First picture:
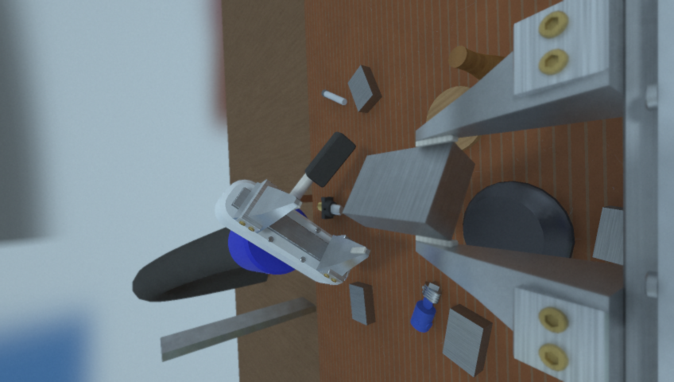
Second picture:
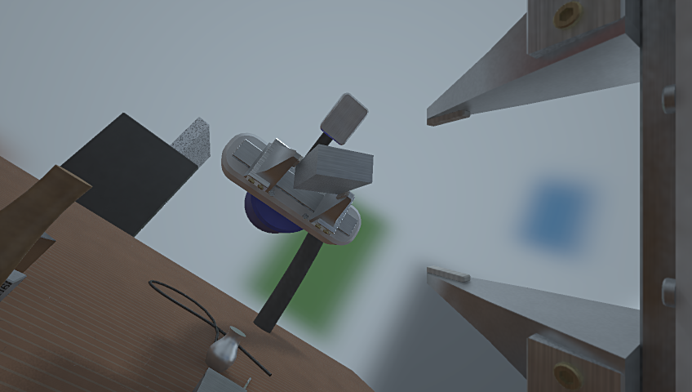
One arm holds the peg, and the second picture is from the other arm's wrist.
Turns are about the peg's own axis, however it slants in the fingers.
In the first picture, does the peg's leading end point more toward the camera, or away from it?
Away
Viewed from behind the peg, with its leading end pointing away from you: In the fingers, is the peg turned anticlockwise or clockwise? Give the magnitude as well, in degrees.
Clockwise, 28°
